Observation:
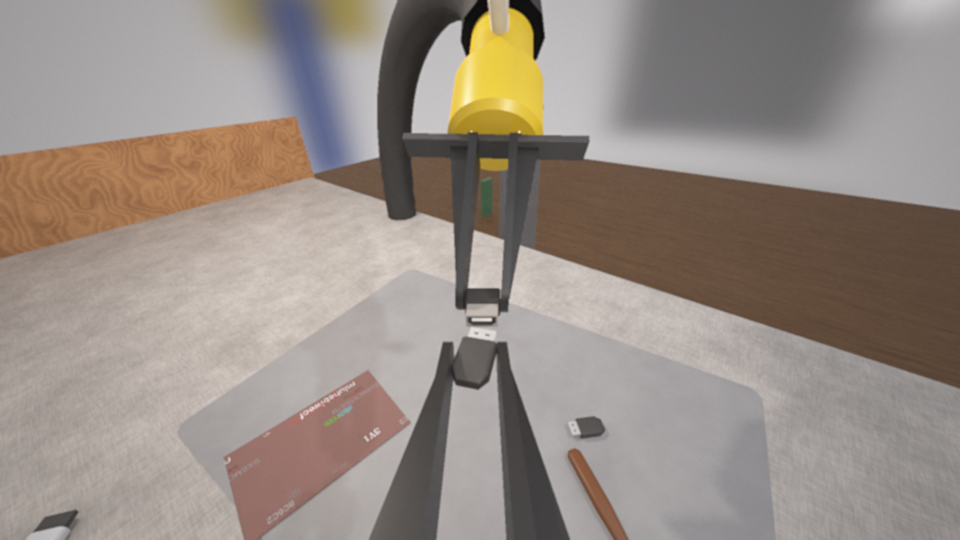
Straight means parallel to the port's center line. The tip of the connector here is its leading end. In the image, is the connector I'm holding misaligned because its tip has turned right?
Yes
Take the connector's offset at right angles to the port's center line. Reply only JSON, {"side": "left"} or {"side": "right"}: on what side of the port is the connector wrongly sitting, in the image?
{"side": "right"}
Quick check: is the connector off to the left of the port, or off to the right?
It's off to the right.
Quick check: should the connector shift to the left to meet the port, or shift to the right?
It should shift to the left.
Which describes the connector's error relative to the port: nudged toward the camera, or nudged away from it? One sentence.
It's nudged away from the camera.
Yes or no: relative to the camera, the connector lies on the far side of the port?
Yes
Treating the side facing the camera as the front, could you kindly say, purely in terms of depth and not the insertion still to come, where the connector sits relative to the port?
Behind it
